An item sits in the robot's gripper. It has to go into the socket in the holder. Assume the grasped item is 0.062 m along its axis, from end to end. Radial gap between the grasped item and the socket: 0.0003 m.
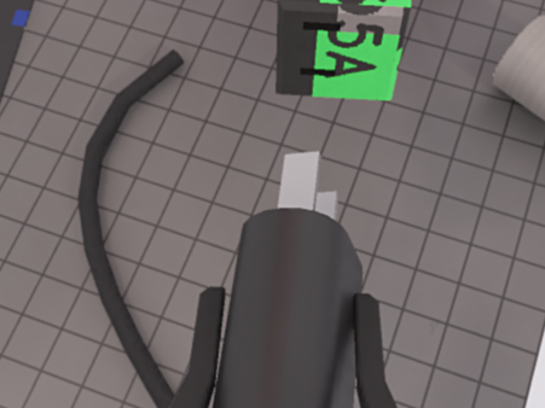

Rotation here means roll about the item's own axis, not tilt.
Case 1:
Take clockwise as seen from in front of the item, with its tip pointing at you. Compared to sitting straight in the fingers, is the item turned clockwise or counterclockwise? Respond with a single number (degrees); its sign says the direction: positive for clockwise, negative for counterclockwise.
18
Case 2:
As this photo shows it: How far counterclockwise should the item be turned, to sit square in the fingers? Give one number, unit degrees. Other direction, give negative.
-18
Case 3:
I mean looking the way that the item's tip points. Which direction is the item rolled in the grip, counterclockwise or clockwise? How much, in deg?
Counterclockwise, 18°
